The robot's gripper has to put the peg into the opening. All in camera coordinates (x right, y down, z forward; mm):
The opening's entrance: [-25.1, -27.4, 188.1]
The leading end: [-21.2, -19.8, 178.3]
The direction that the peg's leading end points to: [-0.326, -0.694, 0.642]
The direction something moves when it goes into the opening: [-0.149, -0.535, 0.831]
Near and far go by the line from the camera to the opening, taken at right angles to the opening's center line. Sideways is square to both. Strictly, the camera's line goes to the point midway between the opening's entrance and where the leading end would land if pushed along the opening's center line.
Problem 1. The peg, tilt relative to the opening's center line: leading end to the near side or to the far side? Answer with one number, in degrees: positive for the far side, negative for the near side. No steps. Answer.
-14.2
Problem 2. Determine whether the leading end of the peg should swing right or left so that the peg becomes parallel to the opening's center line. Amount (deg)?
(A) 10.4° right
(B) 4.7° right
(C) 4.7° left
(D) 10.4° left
A
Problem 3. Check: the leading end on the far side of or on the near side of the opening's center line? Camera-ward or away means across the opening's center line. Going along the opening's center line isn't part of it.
far side
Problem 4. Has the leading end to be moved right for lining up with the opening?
no
